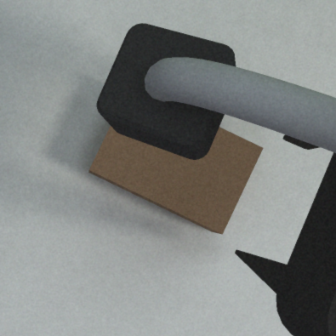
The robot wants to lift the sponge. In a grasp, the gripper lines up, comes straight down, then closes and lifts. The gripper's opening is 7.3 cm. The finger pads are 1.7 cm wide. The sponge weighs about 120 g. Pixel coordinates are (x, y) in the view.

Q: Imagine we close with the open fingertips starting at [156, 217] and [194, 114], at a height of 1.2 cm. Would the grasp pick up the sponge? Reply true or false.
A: true
